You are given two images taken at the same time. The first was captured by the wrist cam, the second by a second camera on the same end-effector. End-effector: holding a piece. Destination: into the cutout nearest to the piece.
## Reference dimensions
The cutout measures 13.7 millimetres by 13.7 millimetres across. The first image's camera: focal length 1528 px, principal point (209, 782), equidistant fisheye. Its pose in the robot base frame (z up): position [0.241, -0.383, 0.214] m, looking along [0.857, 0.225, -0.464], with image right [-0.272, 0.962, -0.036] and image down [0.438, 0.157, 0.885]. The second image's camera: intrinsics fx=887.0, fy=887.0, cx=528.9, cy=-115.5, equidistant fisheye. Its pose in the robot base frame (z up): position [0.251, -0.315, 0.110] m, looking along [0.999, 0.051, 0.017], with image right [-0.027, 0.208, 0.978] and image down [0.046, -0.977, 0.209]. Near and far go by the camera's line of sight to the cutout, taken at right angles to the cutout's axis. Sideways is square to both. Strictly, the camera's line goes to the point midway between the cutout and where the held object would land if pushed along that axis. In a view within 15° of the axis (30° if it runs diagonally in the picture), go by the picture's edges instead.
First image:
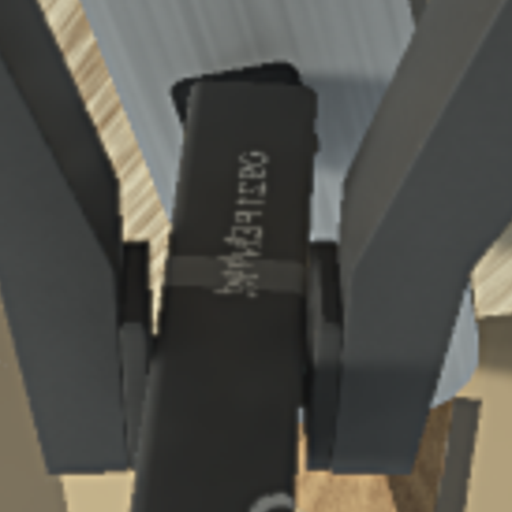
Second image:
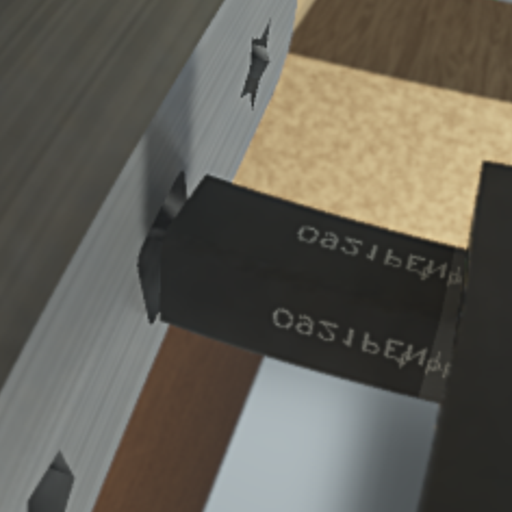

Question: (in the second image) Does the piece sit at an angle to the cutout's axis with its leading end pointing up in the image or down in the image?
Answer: up
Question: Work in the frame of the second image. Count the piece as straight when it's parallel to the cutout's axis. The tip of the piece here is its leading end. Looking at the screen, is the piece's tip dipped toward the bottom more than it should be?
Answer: No
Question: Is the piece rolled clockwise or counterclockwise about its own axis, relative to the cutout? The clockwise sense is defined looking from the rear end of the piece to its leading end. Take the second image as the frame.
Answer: clockwise
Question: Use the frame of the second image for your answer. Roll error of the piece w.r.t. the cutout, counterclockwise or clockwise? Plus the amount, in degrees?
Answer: 15.2° clockwise
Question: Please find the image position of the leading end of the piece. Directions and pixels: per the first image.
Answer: (252, 131)
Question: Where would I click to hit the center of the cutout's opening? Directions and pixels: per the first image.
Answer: (246, 119)
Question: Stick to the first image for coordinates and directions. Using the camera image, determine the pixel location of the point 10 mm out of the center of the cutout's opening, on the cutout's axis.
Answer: (244, 177)
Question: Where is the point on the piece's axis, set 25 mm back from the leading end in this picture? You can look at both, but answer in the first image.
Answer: (237, 289)
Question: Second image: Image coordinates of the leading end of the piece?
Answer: (183, 247)
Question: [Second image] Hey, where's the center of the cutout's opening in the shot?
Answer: (166, 248)
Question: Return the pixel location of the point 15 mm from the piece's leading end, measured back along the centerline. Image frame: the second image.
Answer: (317, 290)
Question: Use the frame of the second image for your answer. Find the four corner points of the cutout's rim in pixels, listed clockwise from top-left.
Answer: (184, 163), (192, 239), (150, 330), (135, 258)
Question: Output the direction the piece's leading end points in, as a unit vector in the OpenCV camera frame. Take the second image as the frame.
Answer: [-0.97, -0.25, -0.01]
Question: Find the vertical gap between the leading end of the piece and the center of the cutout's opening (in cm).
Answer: 0.2
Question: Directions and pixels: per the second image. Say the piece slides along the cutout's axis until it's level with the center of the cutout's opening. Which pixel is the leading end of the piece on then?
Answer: (166, 242)
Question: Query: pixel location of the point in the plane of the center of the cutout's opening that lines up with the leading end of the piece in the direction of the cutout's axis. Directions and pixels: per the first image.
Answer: (253, 120)
